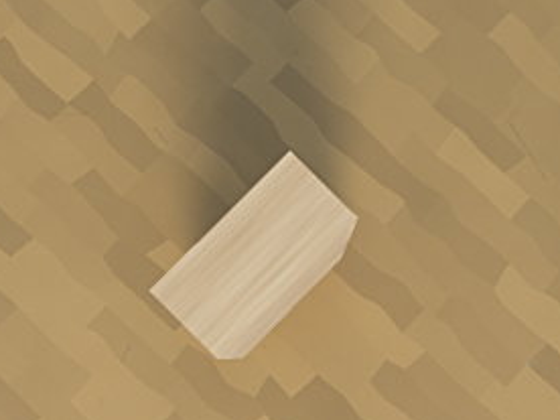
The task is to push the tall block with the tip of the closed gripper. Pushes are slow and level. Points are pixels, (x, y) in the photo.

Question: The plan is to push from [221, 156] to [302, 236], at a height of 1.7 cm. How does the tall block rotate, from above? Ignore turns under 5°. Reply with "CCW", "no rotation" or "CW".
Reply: CW
